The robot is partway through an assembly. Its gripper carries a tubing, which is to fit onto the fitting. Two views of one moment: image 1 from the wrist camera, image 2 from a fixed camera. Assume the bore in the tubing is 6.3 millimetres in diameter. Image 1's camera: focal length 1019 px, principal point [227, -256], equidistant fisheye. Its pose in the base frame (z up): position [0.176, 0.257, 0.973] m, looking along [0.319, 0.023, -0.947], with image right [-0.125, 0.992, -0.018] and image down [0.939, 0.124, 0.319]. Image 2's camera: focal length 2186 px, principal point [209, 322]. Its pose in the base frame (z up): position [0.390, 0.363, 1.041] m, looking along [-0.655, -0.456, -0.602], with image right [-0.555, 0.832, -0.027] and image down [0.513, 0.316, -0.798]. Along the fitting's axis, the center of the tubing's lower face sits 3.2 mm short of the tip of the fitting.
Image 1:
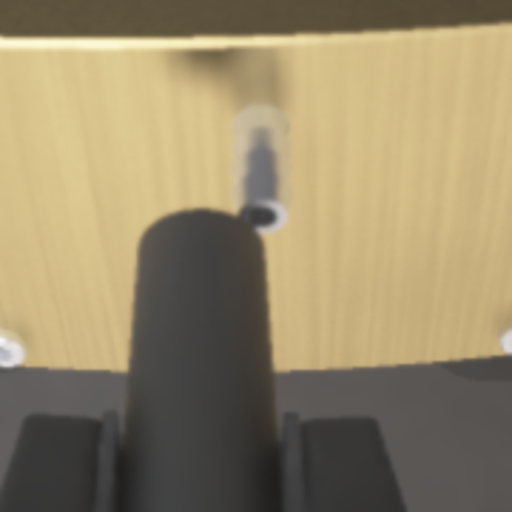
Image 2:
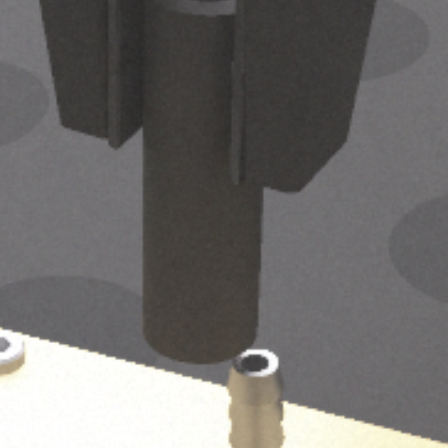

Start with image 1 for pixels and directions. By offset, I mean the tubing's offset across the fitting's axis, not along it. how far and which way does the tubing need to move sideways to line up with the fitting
5.5 mm right
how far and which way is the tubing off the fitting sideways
5.5 mm left
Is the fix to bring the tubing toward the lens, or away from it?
Toward the lens, 1.5 mm.
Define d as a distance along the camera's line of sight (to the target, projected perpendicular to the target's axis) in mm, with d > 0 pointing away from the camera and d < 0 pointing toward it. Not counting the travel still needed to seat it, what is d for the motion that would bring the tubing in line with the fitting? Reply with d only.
-1.5
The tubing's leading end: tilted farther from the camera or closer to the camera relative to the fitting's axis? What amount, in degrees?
farther, 2°
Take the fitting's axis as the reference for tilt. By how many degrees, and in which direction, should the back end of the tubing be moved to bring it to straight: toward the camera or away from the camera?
2°, away from the camera
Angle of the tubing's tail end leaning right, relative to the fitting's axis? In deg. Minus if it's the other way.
2
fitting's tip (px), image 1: [262, 217]
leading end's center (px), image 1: [201, 251]
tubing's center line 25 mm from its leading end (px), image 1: [200, 476]
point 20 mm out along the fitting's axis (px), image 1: [263, 389]
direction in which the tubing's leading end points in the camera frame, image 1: [-0.02, -0.28, 0.96]
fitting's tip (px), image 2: [255, 362]
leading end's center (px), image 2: [199, 331]
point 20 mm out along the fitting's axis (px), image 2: [252, 198]
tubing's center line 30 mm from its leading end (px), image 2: [206, 70]
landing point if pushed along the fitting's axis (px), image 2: [200, 356]
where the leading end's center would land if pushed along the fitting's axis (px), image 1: [202, 226]
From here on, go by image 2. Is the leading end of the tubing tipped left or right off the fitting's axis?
left
